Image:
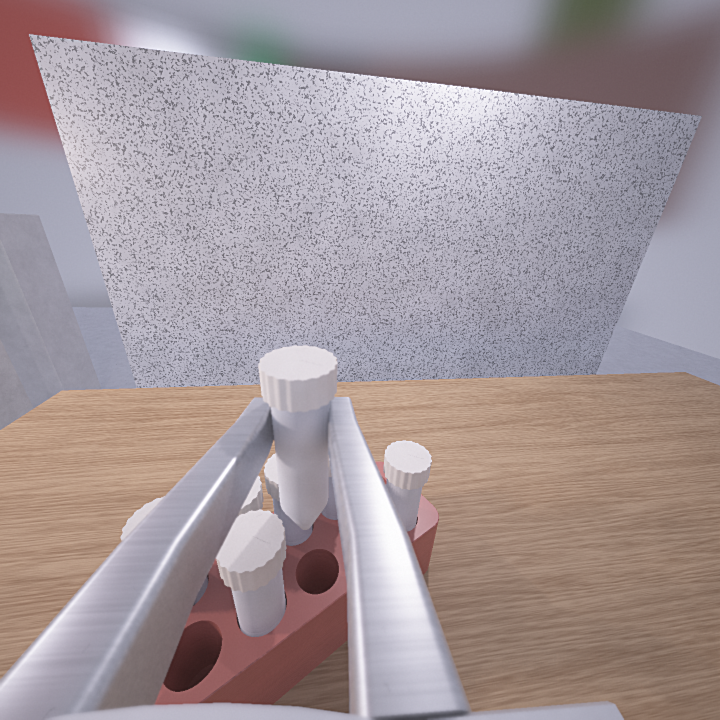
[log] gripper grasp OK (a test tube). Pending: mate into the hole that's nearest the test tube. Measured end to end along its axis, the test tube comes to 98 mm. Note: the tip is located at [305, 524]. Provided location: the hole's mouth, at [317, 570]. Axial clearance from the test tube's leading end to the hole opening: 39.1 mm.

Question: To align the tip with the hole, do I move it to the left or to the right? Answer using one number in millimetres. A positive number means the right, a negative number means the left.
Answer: +5.6
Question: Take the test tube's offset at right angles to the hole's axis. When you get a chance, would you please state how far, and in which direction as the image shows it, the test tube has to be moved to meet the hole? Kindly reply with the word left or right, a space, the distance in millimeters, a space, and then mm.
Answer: right 5.6 mm
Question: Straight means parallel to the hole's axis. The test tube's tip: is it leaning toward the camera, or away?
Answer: away
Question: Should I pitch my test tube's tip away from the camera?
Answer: No.
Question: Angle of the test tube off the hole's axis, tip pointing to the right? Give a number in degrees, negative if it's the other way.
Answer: -0.3
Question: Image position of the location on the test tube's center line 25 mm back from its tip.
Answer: [304, 492]
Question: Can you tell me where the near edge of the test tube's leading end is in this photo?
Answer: [305, 530]
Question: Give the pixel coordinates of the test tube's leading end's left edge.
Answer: [300, 525]
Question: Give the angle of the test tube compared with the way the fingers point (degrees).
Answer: 85.5°
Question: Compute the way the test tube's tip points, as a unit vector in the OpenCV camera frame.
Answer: [-0.06, 0.89, 0.45]
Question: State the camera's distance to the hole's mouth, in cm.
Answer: 21.4 cm
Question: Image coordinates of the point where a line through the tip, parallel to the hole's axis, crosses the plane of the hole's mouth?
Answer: [307, 570]
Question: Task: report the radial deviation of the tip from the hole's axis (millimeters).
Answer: 5.6 mm
